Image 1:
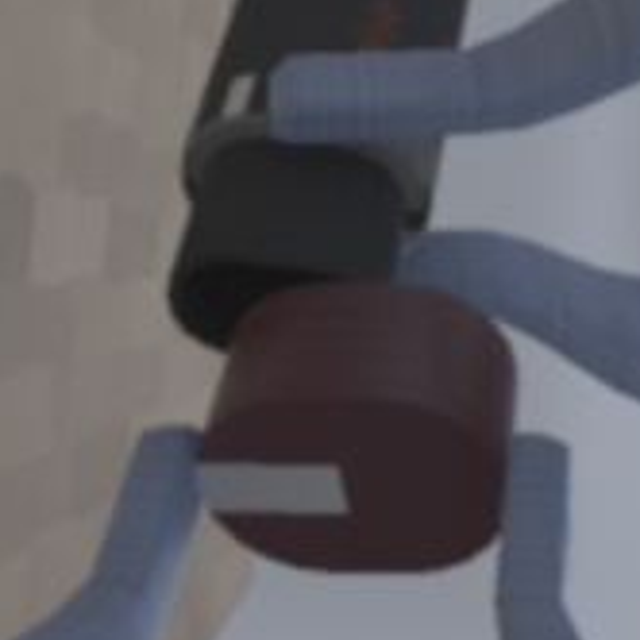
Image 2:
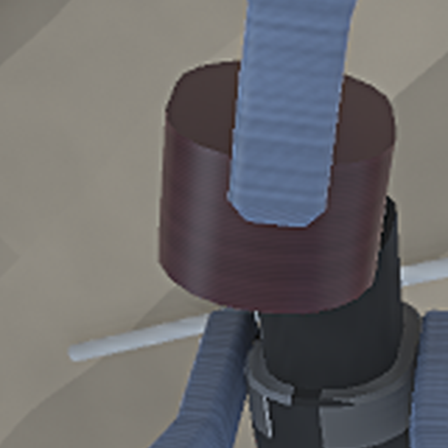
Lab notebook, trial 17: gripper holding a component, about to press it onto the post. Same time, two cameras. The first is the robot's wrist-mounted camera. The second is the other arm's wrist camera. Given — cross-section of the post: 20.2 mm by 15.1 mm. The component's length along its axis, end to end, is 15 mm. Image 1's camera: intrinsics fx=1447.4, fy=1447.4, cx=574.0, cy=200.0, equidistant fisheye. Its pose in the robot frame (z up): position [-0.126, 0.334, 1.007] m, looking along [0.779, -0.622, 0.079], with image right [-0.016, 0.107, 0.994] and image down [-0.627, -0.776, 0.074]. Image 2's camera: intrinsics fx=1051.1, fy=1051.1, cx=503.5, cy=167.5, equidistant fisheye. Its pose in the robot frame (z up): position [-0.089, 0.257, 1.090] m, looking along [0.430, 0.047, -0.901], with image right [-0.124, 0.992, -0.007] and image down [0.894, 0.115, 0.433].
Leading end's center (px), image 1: [373, 373]
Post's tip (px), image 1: [274, 314]
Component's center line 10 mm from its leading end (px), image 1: [358, 451]
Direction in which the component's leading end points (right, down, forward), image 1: [0.03, -0.57, 0.82]
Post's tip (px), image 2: [324, 224]
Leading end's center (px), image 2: [268, 244]
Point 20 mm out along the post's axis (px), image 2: [310, 46]
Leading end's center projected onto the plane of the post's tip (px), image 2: [270, 264]
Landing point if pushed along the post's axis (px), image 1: [377, 354]

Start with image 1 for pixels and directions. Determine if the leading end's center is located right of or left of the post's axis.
Right

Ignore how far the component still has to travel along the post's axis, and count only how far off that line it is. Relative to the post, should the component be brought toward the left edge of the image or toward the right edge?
It should be brought toward the left edge.

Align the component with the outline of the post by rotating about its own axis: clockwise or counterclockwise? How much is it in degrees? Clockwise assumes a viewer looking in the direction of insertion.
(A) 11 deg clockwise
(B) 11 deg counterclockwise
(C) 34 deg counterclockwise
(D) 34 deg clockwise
A

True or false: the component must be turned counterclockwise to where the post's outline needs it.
False

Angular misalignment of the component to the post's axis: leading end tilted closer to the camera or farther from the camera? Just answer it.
Farther

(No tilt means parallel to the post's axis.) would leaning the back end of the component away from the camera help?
yes

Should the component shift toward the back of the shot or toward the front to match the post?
Toward the front

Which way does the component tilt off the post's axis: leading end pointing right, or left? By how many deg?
Right, 2 deg

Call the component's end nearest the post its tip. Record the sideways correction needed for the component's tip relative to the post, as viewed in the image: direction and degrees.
Left, 2°

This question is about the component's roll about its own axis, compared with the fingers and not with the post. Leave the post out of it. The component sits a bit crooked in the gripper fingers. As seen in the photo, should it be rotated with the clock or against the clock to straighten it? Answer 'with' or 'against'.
with
